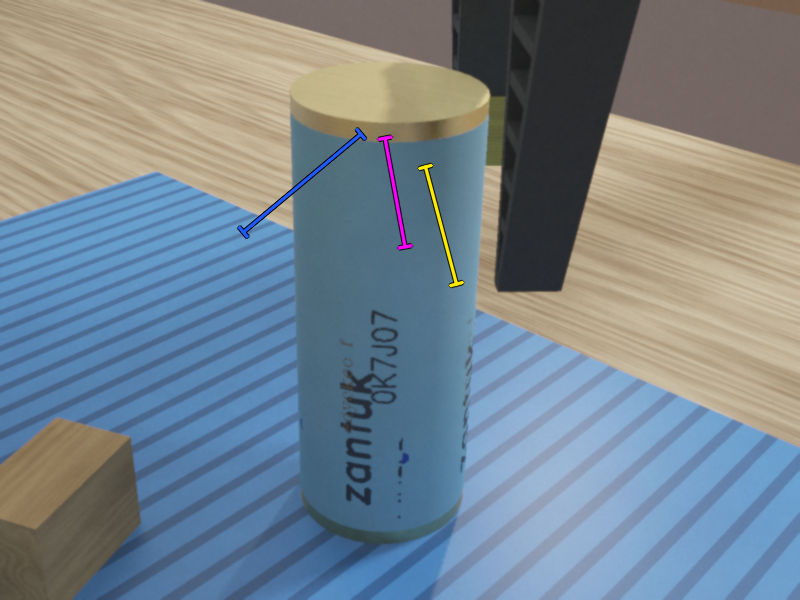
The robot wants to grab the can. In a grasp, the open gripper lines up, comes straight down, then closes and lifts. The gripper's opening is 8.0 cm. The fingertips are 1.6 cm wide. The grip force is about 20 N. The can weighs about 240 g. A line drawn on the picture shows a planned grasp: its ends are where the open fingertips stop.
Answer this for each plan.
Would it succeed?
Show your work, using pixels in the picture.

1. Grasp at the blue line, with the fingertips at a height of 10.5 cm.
Open fingertips: (243, 232) and (360, 134)
Way in: clear.
The fingers overlap it by 2.9 cm from their tips.
They meet a corner or a slope.
That's too steep for friction to hold.
Answer: No
